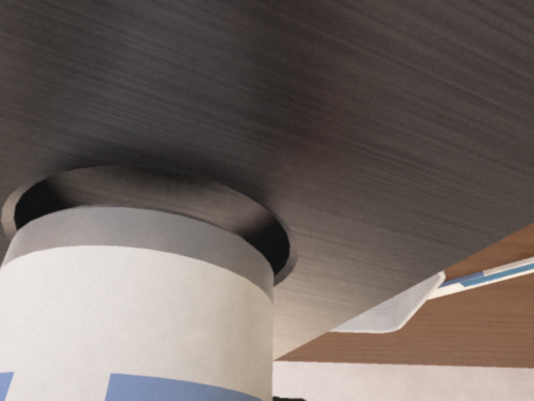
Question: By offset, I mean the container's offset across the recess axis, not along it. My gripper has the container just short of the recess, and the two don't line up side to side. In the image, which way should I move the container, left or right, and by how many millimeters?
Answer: Right, 1.1 mm

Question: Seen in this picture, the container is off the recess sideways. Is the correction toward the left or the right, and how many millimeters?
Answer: Toward the right, 1.1 mm

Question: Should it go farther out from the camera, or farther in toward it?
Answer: Farther out from the camera, 3.8 mm.

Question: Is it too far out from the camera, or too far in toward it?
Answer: Too far in toward the camera, 3.8 mm.
